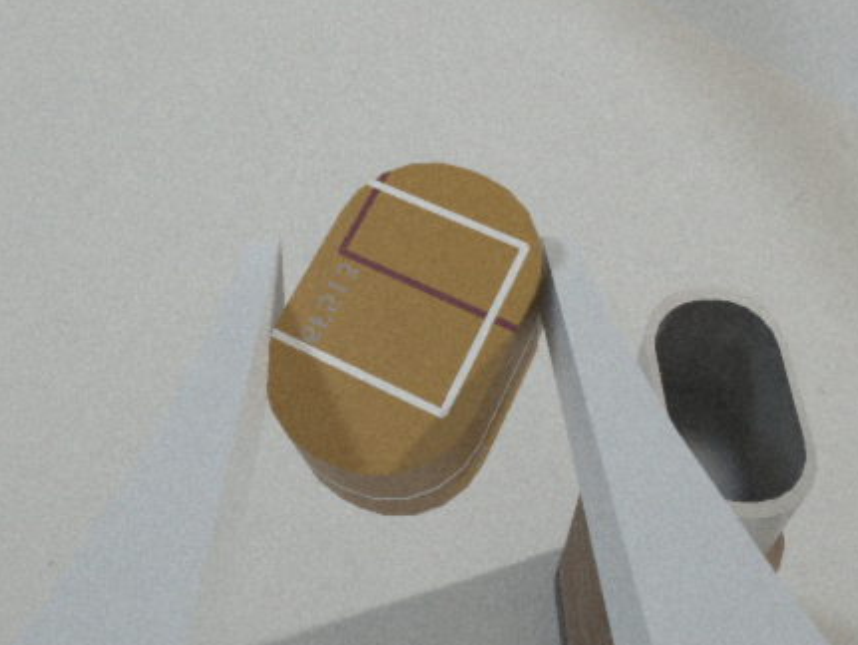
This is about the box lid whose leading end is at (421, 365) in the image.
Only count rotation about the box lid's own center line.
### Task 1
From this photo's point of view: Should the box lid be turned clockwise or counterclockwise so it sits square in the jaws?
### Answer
Counterclockwise
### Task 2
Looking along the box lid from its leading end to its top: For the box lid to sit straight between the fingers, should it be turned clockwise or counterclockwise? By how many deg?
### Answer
28 degrees clockwise
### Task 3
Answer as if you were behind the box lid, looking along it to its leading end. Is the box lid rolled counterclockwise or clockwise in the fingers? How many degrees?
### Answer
28 degrees clockwise
